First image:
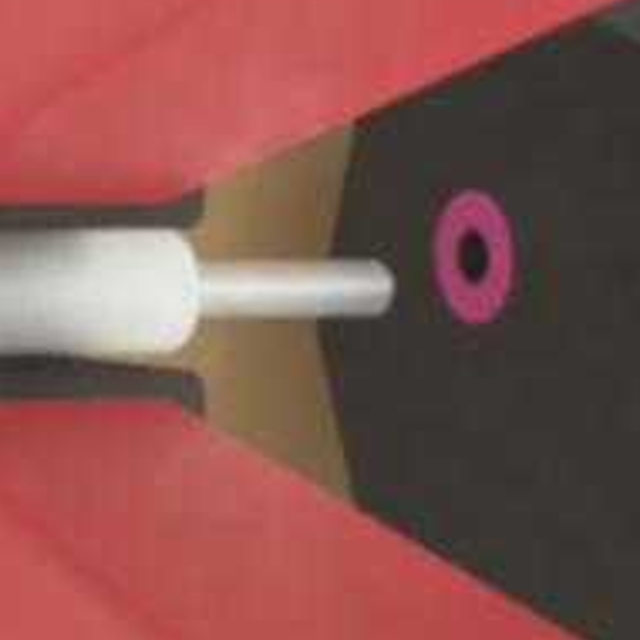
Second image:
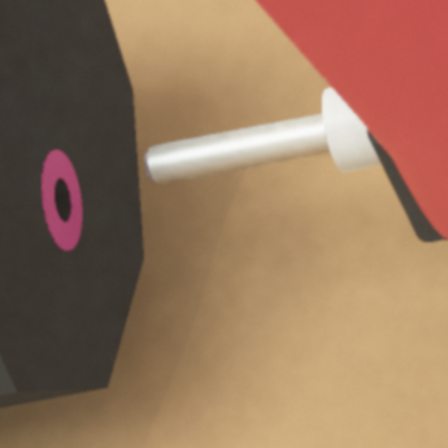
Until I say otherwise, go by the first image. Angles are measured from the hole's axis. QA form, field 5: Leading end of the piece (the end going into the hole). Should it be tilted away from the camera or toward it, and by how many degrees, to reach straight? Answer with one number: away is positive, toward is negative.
-8°
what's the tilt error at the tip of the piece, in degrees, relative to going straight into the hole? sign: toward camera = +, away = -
-8°
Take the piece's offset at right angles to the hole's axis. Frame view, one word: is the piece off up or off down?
down
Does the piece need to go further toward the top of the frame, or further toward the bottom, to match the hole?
Further toward the top
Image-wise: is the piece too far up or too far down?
Too far down
